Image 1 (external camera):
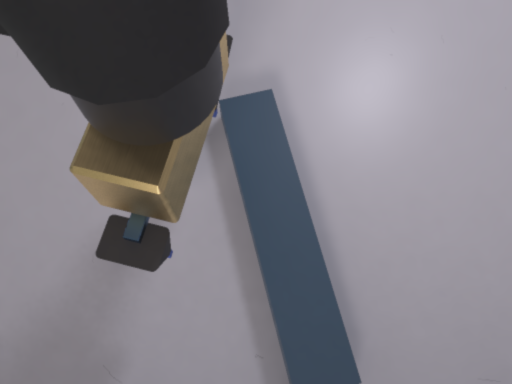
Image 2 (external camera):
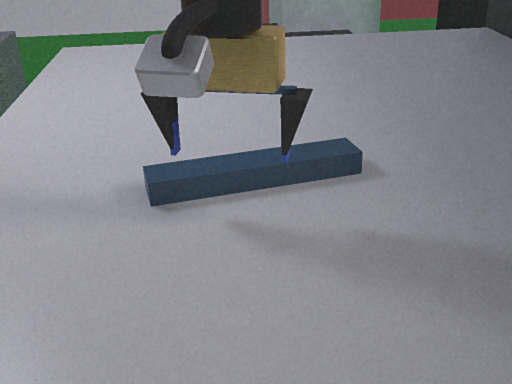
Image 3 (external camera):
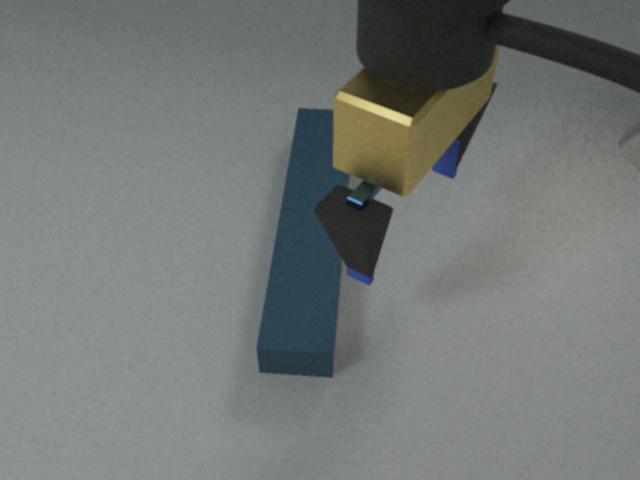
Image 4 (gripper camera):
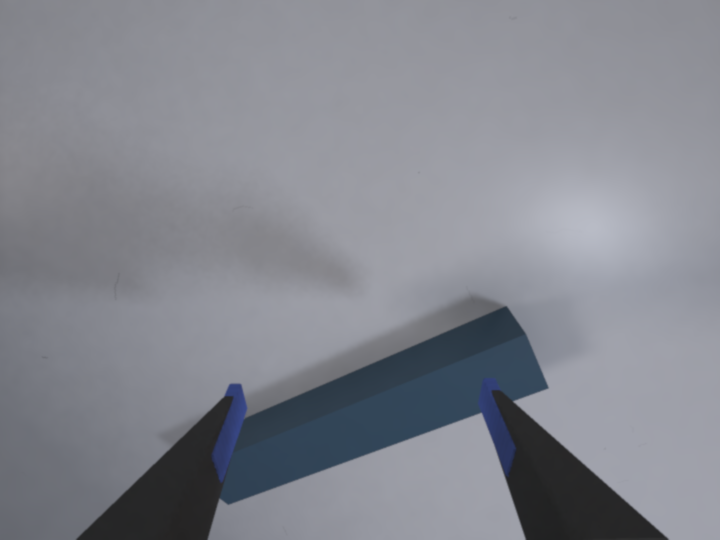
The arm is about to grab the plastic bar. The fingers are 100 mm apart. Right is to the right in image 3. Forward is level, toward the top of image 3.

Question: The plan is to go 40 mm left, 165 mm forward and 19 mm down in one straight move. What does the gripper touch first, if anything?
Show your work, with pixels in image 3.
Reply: Path of the gripper's tip: (404, 221) to (334, 88)
Height above the table: 60 mm to 41 mm
Nothing is in the way.
Answer: Nothing
